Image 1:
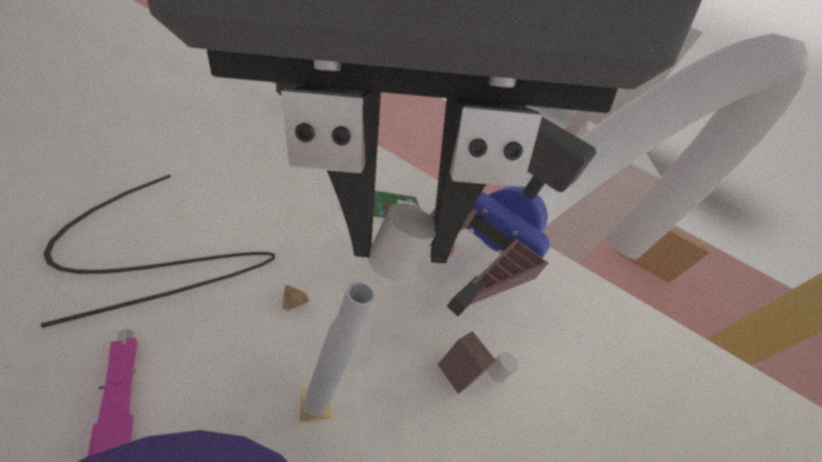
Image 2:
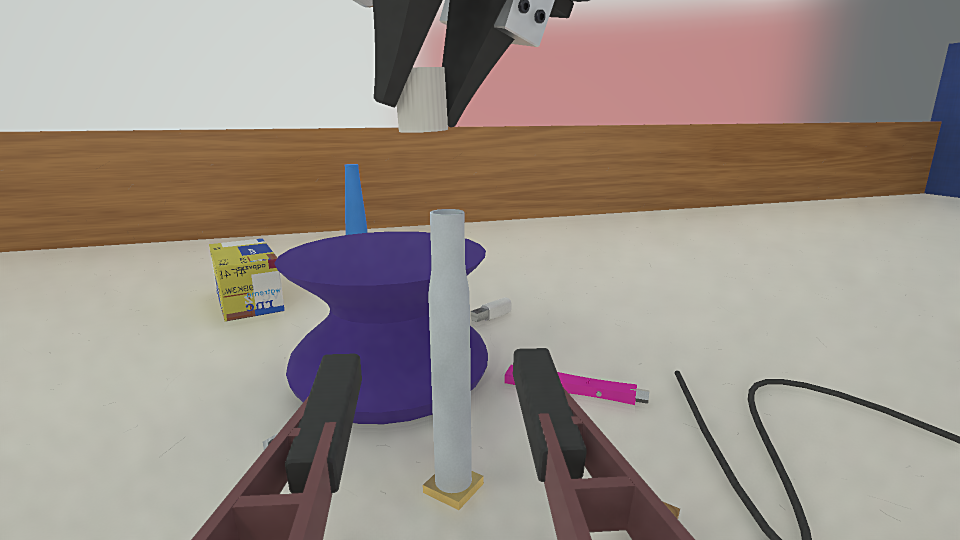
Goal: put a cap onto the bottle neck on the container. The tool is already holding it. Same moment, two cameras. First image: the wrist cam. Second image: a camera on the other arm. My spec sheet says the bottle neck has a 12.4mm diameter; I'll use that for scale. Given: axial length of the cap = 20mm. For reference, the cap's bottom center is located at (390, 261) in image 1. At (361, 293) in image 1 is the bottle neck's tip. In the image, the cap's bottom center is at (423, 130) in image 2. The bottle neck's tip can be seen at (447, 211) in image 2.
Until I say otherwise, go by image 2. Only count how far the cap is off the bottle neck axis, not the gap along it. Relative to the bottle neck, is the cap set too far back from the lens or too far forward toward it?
Too far back from the lens, 2 mm.

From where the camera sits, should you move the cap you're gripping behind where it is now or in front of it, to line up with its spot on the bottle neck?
In front

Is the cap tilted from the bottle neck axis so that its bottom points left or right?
right

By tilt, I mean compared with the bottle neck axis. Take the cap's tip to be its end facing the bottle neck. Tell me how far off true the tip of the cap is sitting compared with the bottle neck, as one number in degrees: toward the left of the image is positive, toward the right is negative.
-2.2°

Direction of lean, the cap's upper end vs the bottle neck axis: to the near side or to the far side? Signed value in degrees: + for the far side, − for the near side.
-2.5

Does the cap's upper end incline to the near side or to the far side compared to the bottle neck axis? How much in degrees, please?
2.5° to the near side
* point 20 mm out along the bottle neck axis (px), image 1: (374, 261)
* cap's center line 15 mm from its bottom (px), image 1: (407, 231)
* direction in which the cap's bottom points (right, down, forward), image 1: [-0.40, 0.71, 0.58]
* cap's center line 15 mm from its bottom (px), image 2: (420, 84)
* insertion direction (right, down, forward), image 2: [0.01, 0.96, 0.29]
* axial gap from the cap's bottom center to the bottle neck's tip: 28 mm
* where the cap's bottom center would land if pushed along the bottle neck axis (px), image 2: (426, 211)
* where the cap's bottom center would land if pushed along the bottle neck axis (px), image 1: (369, 308)
